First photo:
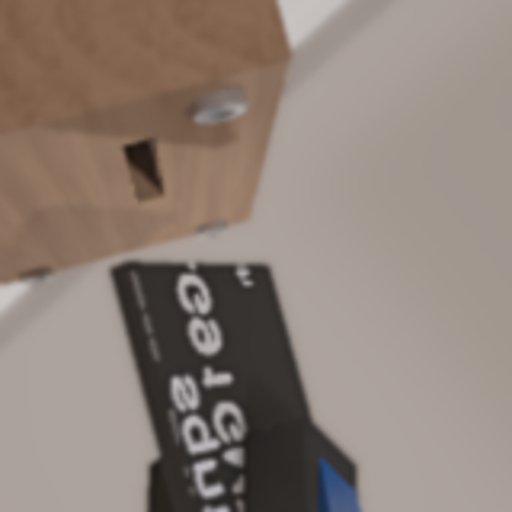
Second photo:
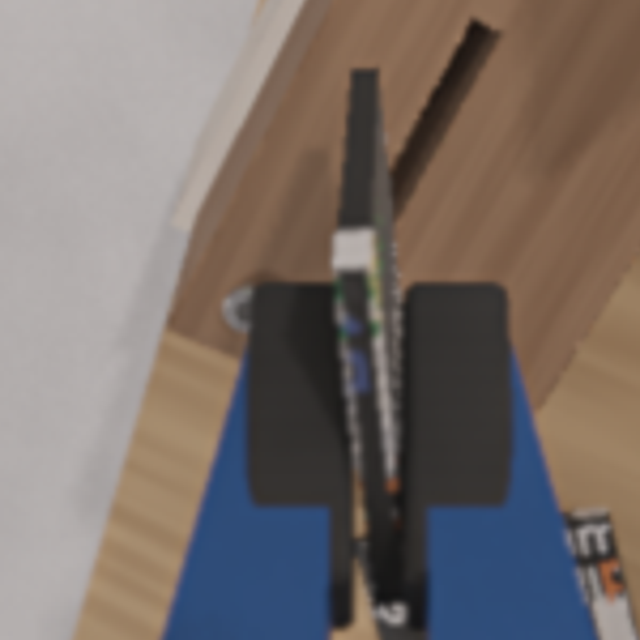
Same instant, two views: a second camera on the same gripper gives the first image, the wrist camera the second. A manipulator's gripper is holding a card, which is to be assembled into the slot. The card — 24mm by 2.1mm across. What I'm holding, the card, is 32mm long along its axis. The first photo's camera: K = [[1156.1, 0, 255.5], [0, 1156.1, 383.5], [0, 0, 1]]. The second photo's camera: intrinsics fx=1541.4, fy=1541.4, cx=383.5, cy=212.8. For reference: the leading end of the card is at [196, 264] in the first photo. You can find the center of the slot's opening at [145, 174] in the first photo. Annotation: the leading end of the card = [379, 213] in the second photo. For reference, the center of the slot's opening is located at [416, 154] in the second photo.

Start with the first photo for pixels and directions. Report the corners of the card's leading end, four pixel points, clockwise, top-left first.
[107, 267], [127, 258], [270, 262], [252, 269]

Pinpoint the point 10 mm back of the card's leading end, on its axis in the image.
[226, 373]

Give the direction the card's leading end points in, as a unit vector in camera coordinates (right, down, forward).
[-0.27, -0.96, 0.06]

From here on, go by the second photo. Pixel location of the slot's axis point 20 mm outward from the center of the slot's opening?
[424, 254]

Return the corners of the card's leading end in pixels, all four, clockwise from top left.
[350, 68], [378, 66], [405, 347], [379, 349]

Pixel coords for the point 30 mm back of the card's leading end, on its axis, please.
[372, 426]

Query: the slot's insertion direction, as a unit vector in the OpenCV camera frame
[-0.01, -0.39, 0.92]

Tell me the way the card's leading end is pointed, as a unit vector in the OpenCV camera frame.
[0.01, -0.42, 0.91]

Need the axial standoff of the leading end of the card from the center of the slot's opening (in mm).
9 mm

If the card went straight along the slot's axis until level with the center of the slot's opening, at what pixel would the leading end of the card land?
[378, 169]

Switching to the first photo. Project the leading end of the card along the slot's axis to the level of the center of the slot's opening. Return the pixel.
[168, 162]

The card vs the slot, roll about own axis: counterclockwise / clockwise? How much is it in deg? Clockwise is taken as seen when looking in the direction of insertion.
counterclockwise, 32°

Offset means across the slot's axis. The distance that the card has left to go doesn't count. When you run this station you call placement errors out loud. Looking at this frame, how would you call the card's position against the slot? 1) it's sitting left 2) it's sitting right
2

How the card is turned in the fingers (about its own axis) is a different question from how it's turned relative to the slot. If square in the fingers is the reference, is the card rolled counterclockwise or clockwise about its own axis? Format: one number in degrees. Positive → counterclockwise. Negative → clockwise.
+5

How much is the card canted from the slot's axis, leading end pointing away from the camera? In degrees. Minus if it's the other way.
+2

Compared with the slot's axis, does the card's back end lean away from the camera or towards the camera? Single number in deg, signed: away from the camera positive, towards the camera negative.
-2

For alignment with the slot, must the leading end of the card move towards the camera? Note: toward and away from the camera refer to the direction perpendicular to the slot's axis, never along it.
no

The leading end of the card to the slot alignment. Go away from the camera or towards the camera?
away

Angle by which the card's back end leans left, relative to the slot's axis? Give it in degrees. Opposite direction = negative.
0
